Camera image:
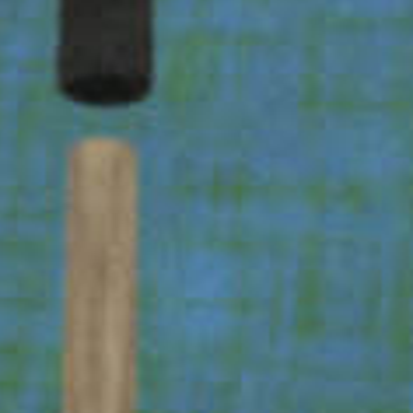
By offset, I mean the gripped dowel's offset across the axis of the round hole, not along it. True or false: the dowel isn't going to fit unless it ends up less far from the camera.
True

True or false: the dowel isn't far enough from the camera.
False

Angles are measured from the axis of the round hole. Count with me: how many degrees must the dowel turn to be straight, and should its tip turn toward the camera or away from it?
7 degrees, toward the camera.

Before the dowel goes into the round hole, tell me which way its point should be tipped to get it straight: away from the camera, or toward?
Toward

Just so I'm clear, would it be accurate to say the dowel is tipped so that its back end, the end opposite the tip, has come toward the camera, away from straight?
Yes
